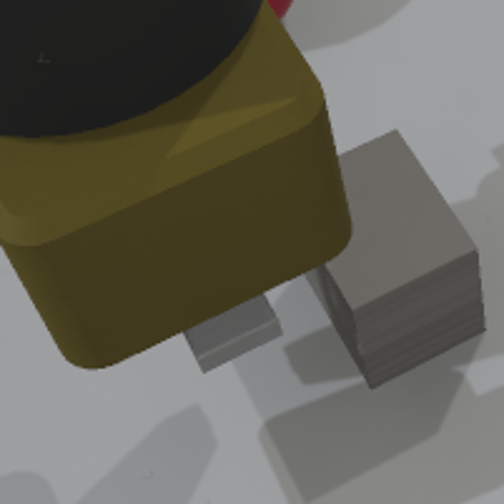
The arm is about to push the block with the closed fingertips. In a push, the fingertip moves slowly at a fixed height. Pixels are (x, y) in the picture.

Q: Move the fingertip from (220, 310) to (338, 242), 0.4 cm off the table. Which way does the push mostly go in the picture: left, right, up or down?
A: right

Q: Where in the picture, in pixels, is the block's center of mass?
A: (383, 258)

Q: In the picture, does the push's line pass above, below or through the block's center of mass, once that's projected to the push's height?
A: Above it

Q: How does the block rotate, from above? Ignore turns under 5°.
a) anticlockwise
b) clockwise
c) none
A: b
